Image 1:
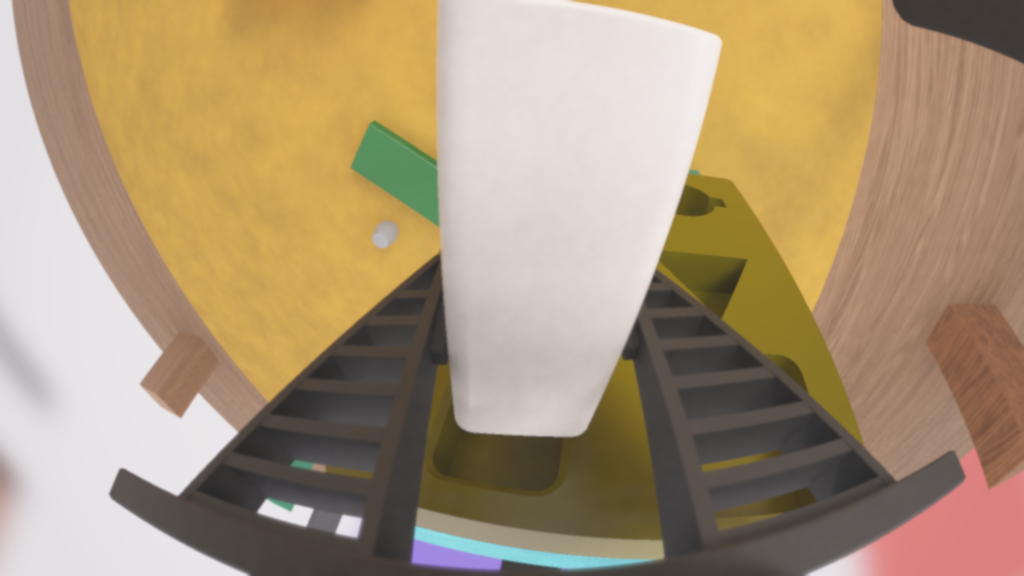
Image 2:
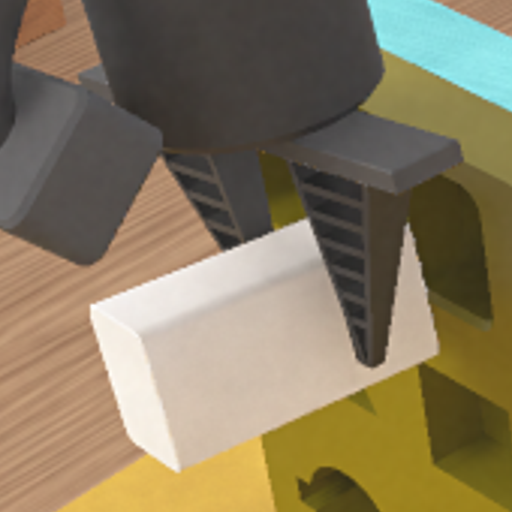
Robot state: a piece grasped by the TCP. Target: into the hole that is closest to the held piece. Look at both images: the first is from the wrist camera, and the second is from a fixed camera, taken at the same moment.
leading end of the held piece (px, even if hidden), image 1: (522, 362)
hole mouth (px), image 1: (506, 407)
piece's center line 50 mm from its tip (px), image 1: (550, 158)
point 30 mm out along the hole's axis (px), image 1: (495, 325)
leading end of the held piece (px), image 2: (398, 276)
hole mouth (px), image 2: (442, 243)
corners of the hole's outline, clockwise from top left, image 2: (393, 155), (473, 197), (490, 330), (412, 287)
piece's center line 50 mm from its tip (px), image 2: (221, 352)
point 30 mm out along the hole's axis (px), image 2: (349, 293)
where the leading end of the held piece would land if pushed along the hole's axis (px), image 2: (435, 256)
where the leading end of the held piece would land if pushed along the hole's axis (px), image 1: (524, 391)

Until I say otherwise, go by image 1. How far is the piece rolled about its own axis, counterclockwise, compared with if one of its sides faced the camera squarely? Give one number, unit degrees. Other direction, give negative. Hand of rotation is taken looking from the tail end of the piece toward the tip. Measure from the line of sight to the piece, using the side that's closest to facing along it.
6

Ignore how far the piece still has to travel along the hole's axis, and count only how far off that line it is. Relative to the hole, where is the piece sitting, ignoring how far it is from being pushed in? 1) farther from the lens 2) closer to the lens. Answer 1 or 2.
1

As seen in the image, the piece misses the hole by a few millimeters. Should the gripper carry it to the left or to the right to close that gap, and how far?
To the left, 5.1 mm

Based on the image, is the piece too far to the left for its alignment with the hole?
No

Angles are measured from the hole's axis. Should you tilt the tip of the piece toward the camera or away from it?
toward

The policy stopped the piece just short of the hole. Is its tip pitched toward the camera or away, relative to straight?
Its tip is pitched away from the camera.

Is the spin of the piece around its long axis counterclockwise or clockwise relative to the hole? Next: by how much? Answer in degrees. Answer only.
counterclockwise, 10 degrees

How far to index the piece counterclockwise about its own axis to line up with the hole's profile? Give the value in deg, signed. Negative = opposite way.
-10

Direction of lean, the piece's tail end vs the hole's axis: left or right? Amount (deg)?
right, 7 degrees

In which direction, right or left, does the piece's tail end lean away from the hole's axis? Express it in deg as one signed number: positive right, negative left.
7

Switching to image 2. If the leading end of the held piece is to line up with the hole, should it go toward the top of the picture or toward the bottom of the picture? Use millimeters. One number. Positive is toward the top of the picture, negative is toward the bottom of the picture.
2.1
